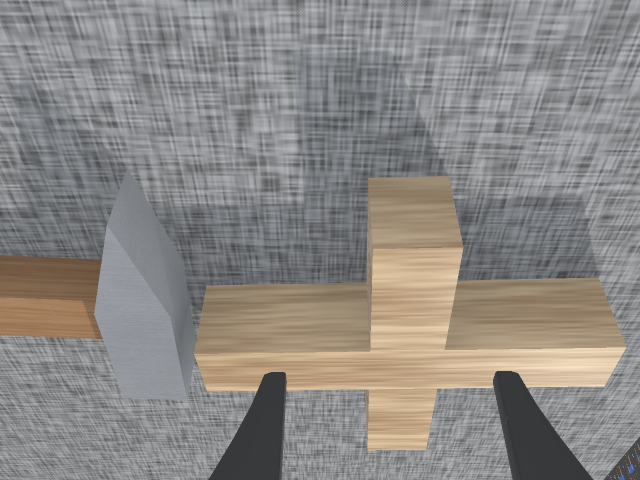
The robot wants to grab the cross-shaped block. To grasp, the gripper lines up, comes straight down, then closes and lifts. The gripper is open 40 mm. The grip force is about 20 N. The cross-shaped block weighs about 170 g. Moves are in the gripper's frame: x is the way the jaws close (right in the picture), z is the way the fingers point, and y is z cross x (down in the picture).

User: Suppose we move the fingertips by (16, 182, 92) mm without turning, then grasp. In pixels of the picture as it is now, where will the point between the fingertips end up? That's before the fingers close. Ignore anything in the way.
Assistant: (387, 406)

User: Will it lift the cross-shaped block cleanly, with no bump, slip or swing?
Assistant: Yes
